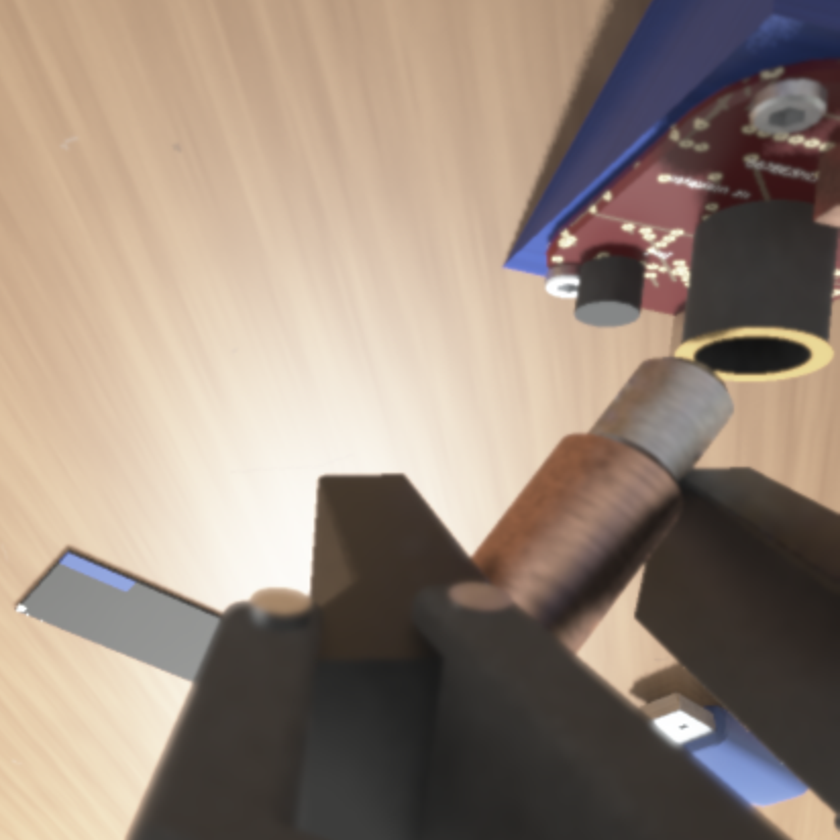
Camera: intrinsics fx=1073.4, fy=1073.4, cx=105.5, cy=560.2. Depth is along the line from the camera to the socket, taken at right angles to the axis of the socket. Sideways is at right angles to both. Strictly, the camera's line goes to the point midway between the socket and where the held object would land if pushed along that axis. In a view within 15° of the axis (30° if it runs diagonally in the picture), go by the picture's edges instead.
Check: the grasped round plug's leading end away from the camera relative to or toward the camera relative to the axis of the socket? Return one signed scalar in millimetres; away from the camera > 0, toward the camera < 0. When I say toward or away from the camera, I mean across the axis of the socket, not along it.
-4.7
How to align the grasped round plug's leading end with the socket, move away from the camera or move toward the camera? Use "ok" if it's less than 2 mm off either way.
away
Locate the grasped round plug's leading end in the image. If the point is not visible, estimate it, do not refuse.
(692, 380)
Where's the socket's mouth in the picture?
(751, 355)
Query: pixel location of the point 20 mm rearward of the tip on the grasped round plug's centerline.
(587, 519)
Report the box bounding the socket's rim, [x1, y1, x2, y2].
[693, 335, 812, 374]
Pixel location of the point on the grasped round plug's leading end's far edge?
(687, 398)
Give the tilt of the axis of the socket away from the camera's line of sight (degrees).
68
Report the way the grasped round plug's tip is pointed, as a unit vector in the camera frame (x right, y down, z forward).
[0.63, -0.77, 0.11]
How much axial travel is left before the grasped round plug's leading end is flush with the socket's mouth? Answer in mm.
4.8 mm
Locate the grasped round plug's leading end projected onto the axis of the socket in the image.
(747, 396)
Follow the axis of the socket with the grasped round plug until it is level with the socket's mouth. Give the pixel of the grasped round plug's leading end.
(697, 339)
